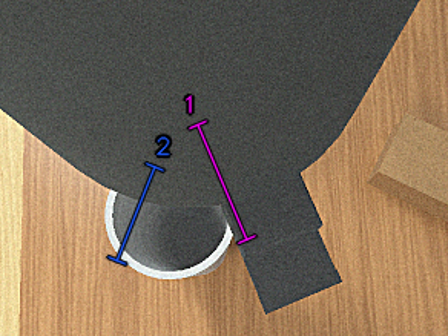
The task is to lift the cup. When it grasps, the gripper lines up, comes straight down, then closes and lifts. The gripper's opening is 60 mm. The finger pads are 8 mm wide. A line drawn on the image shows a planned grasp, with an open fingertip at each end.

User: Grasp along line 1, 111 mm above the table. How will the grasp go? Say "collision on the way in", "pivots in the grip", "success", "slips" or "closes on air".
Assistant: closes on air
